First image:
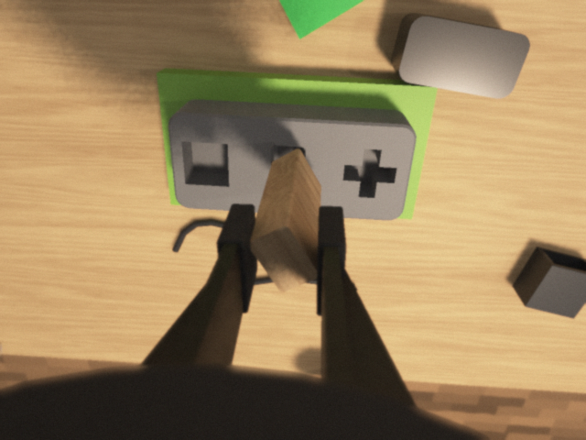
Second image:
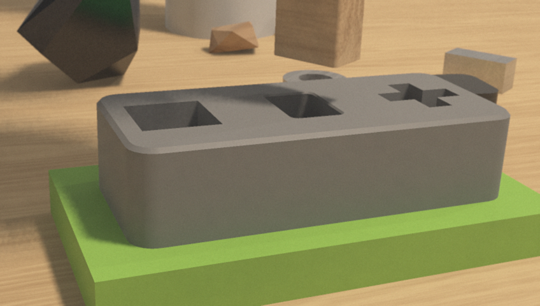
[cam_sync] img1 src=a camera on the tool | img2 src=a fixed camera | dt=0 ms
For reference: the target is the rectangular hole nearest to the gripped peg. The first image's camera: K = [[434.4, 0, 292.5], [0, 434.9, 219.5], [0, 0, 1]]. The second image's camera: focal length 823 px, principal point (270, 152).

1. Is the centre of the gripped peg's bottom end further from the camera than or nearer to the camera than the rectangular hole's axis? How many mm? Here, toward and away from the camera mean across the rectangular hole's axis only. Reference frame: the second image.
4.1 mm further

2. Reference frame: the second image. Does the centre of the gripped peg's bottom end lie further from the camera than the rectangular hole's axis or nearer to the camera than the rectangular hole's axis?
Further

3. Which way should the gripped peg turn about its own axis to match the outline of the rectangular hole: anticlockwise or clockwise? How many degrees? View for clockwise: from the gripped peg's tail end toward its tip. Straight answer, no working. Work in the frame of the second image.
32° clockwise

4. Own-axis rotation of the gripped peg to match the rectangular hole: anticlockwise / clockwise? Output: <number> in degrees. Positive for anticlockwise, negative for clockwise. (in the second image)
-32

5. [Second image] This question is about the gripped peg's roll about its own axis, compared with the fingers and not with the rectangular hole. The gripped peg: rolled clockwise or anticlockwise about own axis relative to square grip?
Anticlockwise

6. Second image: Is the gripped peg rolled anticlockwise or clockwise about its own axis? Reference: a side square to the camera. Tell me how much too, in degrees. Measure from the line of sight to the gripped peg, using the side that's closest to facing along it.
32° clockwise
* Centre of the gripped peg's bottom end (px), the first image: (296, 175)
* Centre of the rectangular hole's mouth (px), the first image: (287, 169)
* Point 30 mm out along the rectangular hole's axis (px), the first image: (281, 201)
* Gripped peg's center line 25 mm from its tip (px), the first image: (292, 204)
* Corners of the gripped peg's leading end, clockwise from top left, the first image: (270, 162), (299, 147), (322, 187), (294, 201)
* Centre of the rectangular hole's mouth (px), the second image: (302, 104)
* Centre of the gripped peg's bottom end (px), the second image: (317, 56)
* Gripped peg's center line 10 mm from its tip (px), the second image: (319, 16)
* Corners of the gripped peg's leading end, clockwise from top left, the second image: (272, 54), (300, 46), (361, 58), (335, 68)
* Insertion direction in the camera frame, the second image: [-0.04, 0.94, 0.35]
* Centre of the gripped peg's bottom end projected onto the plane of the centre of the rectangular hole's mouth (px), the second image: (314, 100)
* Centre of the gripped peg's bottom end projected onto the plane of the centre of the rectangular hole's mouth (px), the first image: (298, 164)

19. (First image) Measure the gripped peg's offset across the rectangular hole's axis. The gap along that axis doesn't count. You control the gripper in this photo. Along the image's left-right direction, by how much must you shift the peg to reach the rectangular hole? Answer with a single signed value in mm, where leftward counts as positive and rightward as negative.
+4.0 mm

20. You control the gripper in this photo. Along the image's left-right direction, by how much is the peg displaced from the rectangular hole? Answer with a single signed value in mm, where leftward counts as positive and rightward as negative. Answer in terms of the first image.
-4.0 mm
